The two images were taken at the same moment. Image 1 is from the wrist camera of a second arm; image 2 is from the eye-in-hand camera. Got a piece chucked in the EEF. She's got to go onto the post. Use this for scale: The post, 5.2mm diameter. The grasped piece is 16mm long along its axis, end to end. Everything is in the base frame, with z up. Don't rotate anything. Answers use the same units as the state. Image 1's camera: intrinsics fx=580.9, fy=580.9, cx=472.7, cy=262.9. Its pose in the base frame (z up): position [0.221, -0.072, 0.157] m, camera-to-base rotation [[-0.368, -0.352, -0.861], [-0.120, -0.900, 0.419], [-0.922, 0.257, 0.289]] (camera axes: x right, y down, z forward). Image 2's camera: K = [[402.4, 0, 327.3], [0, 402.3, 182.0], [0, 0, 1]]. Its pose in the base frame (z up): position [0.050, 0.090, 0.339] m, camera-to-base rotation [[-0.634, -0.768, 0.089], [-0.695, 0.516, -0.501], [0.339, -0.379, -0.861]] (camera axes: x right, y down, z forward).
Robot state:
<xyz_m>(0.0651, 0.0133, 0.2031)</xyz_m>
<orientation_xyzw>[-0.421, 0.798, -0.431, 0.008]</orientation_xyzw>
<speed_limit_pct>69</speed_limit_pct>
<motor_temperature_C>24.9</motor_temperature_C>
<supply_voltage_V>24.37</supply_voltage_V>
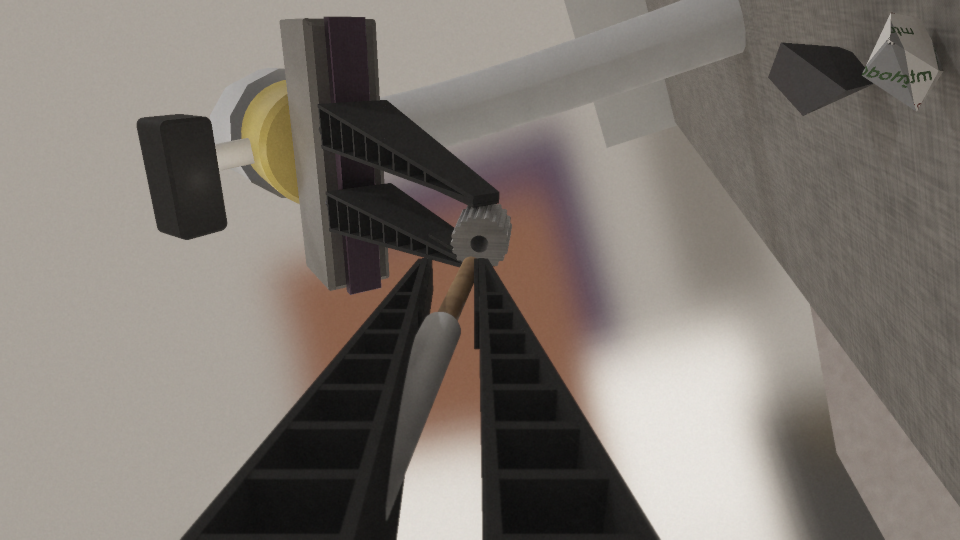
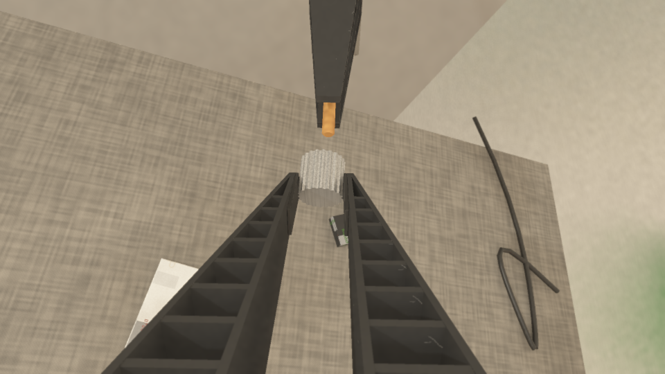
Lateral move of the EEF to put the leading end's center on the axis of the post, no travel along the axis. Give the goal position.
(0.0641, 0.0123, 0.2037)

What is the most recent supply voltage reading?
24.37 V
